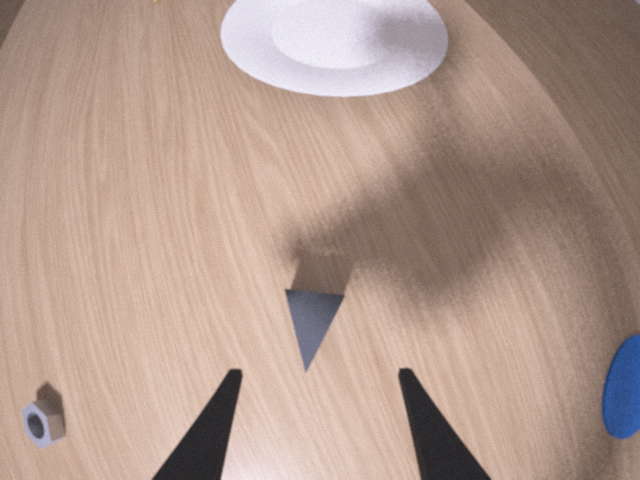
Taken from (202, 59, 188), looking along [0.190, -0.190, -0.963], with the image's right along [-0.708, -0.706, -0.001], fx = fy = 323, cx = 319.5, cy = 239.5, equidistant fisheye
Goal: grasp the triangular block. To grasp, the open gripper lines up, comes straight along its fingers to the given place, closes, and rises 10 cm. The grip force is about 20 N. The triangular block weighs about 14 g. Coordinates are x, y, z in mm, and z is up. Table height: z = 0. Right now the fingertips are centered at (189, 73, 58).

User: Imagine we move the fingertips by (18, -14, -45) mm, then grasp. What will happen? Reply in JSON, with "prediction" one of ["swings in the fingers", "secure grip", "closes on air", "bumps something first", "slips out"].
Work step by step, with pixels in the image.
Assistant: Open fingertips: (256, 319) and (372, 319)
Their height above the table: 13 mm
Way in: clear.
The fingers overlap it by 15 mm from their tips.
Width at the pads: 21 mm
Once gripped, the pads press on it about 20° from head-on.
Weight: about 14 g
Center of mass: (312, 319)
The pads can hold that.
Answer: {"prediction": "secure grip"}

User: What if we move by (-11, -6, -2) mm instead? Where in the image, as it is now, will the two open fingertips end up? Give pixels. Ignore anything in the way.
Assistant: (272, 382) and (425, 377)

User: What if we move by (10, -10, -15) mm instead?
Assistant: (250, 337) and (390, 337)

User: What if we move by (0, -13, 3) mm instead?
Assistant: (263, 351) and (423, 347)

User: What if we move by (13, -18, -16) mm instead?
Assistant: (259, 320) and (397, 318)

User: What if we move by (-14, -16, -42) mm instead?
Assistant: (301, 360) and (419, 356)

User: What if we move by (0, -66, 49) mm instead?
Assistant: (375, 223) and (558, 225)

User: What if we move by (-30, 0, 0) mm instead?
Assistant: (294, 423) and (445, 414)
